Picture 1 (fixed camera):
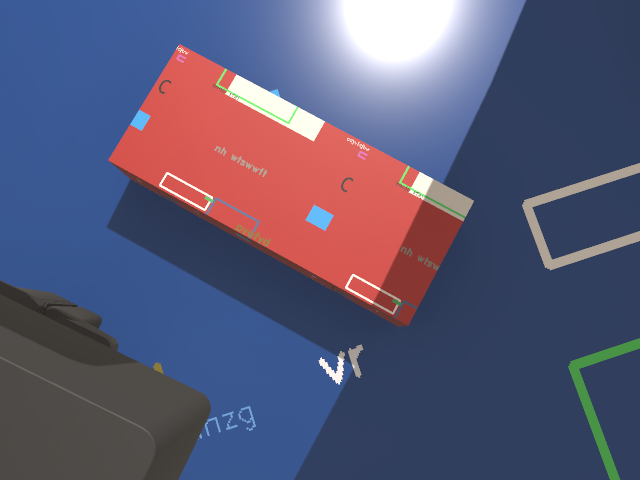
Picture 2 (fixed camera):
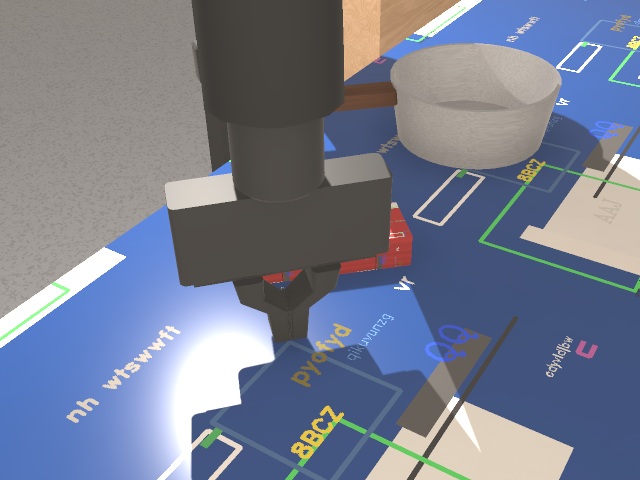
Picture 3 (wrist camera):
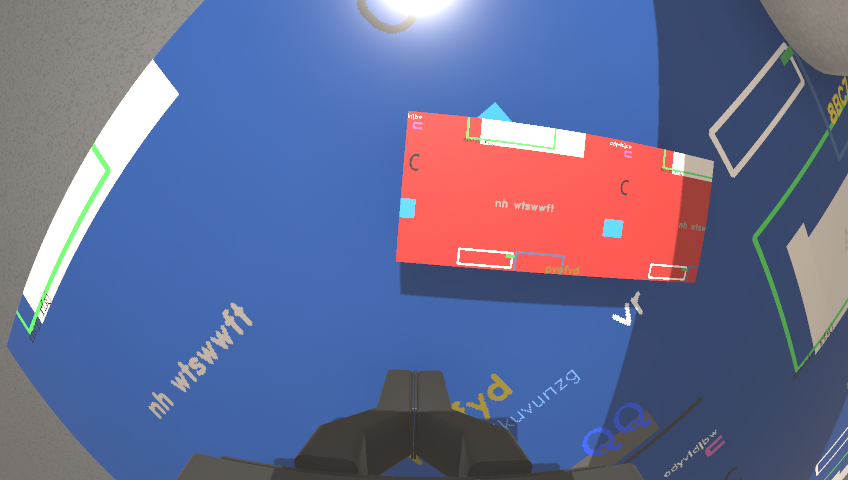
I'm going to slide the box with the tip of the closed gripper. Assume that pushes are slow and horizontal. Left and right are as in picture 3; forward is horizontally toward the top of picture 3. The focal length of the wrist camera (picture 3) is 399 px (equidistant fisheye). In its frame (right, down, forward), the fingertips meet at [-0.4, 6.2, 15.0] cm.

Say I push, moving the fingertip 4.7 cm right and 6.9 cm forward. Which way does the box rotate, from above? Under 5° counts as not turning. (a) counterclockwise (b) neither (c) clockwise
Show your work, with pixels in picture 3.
The push goes from [414, 395] to [545, 221].
In picture 3, it goes mostly up.
The center of mass is at [563, 201]. Projected to the push's height, it's at [559, 199].
The push's line passes through the center of mass.
Pushing up, through the center of mass, slides it with almost no turn.
Answer: b

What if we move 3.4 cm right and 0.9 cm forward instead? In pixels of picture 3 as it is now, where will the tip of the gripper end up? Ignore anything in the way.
[501, 373]

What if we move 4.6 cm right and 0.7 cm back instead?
[527, 406]

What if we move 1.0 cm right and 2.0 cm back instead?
[440, 433]

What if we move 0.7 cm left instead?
[398, 395]
